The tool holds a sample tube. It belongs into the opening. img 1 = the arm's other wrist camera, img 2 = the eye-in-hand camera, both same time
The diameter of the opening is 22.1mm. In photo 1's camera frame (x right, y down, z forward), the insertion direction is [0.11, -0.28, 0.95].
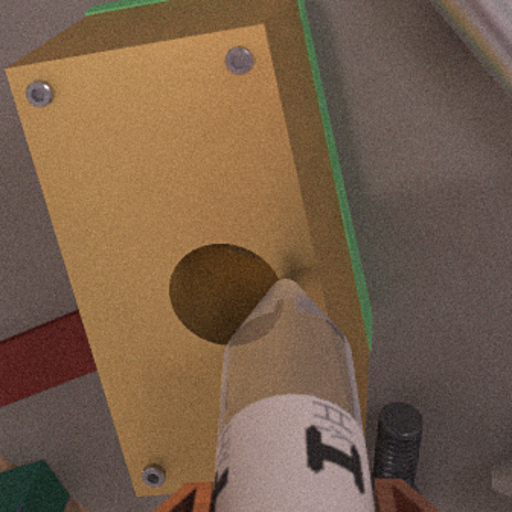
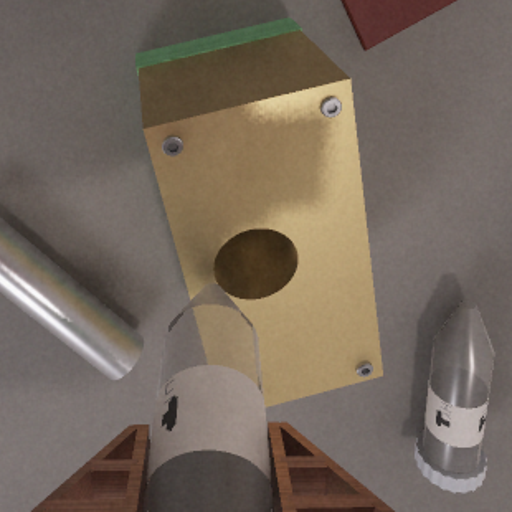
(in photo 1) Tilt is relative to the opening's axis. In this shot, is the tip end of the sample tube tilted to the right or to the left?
It's tilted to the left.
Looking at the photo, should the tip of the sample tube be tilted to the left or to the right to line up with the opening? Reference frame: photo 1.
To the right.
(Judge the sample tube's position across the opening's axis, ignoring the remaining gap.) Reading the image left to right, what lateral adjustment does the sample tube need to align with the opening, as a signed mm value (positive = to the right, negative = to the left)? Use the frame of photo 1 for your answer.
-10 mm
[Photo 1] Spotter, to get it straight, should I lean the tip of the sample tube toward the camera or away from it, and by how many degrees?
Away from the camera, 2°
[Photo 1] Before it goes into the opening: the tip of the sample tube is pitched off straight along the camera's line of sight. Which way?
Toward the lens
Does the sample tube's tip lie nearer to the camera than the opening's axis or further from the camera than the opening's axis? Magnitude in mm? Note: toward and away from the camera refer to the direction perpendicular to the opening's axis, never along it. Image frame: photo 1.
nearer, 7 mm
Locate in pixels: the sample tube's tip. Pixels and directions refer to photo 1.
(285, 291)
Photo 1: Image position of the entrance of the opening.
(225, 295)
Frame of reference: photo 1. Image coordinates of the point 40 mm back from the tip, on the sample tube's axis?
(292, 473)
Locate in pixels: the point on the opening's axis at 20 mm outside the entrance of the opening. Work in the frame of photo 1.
(202, 363)
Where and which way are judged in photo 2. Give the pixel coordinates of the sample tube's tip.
(212, 291)
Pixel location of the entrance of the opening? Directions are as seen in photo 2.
(256, 265)
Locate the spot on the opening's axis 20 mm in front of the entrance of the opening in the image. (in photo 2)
(274, 320)
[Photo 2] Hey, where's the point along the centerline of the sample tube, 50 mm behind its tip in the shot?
(209, 471)
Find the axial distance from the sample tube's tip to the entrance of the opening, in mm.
4 mm
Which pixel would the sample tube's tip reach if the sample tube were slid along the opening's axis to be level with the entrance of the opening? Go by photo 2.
(210, 282)
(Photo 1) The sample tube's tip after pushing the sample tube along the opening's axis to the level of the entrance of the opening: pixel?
(287, 280)
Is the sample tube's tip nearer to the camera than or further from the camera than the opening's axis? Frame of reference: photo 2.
further
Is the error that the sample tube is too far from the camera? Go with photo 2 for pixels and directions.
Yes
